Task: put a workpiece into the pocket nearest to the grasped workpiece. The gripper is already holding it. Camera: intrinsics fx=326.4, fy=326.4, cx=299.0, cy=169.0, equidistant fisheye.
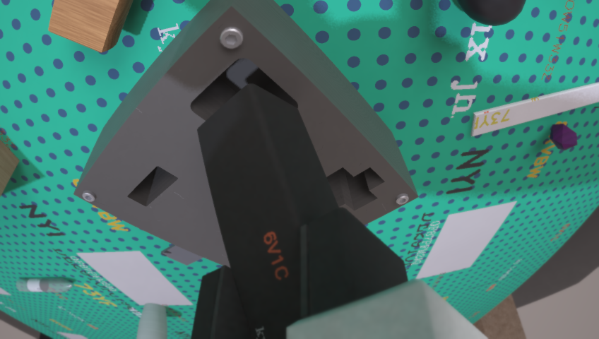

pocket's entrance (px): [243, 106]
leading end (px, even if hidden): [248, 118]
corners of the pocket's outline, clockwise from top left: [186, 107], [243, 53], [302, 106], [245, 148]
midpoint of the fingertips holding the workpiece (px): [299, 271]
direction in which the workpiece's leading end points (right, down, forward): [-0.32, -0.85, 0.41]
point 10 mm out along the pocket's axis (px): [242, 130]
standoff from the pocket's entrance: 5.1 mm
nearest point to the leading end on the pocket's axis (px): [243, 118]
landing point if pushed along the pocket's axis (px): [248, 106]
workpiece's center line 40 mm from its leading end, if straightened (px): [245, 261]

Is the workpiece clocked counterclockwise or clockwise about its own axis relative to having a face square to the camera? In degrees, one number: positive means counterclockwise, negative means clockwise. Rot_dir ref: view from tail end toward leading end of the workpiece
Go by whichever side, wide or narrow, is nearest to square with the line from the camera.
34

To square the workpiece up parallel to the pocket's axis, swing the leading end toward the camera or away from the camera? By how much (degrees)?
away, 14°

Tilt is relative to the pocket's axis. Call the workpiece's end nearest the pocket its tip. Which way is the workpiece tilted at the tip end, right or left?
Left

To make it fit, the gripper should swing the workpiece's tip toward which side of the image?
Right

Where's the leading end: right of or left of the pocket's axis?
right
